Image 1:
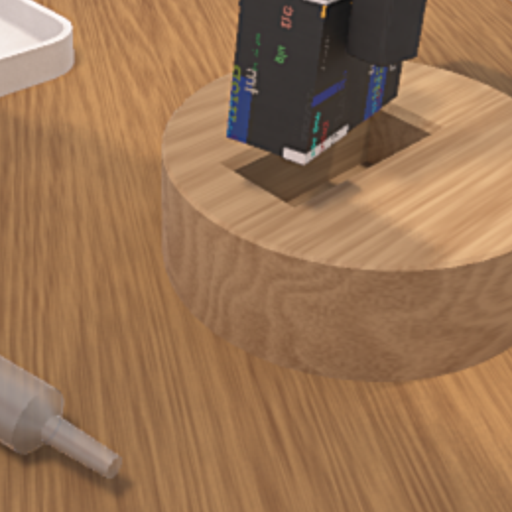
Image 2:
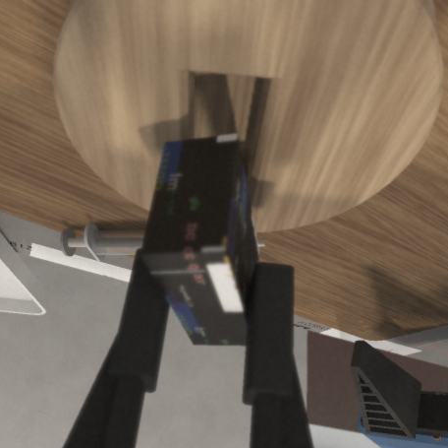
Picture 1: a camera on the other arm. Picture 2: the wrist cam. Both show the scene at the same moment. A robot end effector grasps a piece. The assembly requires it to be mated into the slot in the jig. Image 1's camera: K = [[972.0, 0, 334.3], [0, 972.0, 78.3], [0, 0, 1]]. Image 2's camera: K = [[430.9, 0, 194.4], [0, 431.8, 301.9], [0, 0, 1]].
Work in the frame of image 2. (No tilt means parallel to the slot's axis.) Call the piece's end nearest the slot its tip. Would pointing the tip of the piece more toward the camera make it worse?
No

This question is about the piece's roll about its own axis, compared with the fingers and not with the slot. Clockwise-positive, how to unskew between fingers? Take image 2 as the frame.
+15°

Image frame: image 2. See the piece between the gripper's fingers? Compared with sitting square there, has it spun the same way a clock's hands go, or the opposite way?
It has spun the opposite way to a clock's hands, by 15°.

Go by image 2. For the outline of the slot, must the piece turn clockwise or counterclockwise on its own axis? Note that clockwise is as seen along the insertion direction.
clockwise

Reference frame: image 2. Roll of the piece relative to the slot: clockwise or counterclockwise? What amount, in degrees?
counterclockwise, 15°

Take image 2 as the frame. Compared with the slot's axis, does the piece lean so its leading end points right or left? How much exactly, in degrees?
right, 1°

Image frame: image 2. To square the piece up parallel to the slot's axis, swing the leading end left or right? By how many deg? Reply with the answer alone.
left, 1°

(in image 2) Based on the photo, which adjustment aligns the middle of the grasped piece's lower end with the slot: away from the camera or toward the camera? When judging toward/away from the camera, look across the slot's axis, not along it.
toward
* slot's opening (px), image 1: x=337, y=144
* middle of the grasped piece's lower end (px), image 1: x=318, y=115
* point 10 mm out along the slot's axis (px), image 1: x=340, y=106
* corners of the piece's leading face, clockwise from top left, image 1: x=226, y=137, x=329, y=76, x=397, y=97, x=304, y=165
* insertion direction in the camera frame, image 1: [-0.07, 0.89, 0.44]
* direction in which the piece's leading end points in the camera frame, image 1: [-0.13, 0.92, 0.36]
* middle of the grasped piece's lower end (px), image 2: x=218, y=203
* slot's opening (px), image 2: x=221, y=154
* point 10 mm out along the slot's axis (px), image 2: x=218, y=183
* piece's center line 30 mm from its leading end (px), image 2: x=207, y=294
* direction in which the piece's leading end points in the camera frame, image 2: [0.12, -0.87, 0.47]
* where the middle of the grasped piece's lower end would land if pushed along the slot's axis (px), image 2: x=221, y=173
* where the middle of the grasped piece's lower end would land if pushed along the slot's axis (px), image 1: x=315, y=157

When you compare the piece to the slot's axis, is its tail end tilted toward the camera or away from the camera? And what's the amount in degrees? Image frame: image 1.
away, 5°

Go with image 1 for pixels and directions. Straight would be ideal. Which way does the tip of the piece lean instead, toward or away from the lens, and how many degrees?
Toward the lens, 5°

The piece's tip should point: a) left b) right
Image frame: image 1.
b

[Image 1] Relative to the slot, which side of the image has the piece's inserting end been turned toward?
Left
